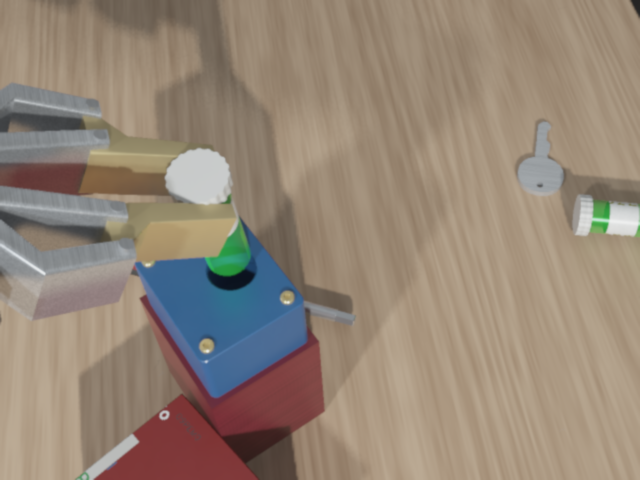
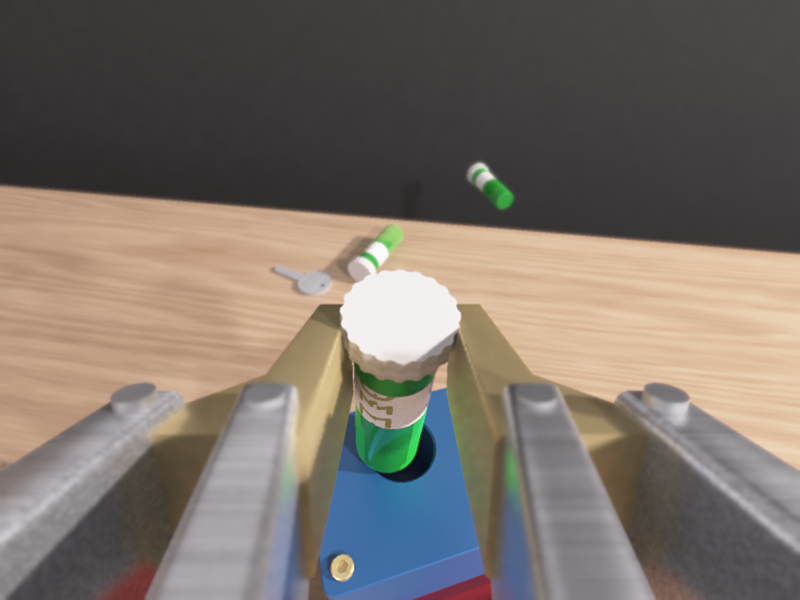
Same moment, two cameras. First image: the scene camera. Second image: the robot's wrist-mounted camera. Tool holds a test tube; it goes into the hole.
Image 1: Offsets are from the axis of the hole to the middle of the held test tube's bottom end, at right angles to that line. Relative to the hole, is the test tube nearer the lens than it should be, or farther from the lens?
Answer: Farther
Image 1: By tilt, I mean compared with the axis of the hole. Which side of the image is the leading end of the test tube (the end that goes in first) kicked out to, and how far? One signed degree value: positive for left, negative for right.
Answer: -4.1°
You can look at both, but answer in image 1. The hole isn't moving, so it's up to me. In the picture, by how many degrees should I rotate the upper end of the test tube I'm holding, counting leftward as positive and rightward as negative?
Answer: -4.1°
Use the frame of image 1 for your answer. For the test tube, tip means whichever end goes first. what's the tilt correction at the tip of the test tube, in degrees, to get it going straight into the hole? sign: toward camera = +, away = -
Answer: +4.9°
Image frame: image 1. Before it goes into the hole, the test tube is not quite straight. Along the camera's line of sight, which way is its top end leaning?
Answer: Toward the camera
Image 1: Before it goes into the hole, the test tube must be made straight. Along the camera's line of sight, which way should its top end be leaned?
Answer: Away from the camera
